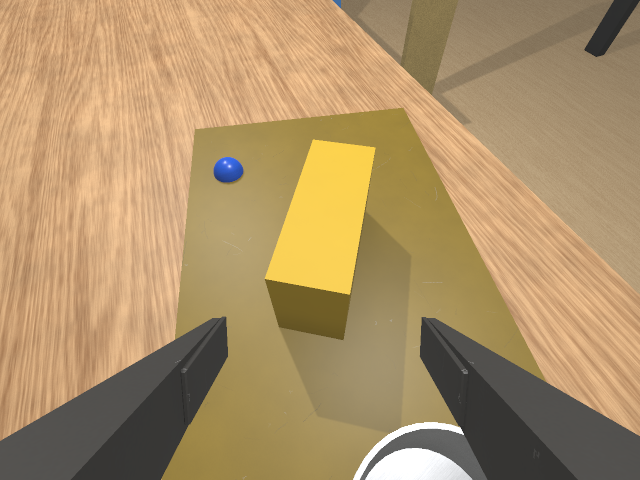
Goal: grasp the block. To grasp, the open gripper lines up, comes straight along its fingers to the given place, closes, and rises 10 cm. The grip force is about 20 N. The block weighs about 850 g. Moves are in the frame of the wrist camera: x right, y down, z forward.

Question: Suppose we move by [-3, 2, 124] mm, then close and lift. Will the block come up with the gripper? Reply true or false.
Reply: false

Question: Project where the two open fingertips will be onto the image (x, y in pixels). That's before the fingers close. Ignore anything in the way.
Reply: [270, 289] and [365, 289]

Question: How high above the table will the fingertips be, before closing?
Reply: 89 mm
